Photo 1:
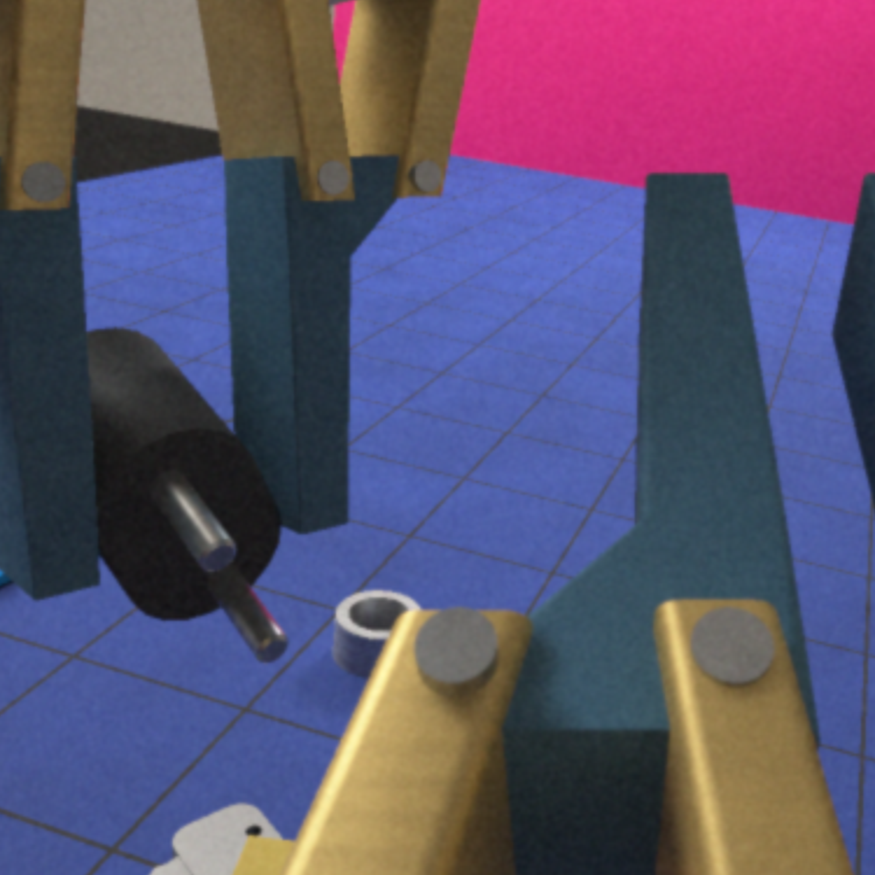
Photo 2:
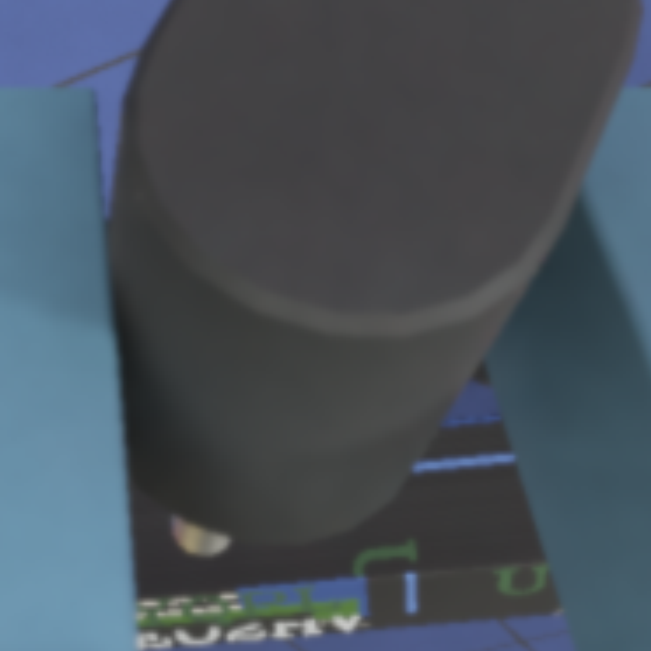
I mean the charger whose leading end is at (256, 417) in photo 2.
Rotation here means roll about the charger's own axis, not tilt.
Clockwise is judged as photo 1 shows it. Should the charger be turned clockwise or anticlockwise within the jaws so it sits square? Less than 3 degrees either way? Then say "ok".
clockwise
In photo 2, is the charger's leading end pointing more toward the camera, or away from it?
away
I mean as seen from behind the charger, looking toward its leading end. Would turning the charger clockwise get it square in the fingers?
no
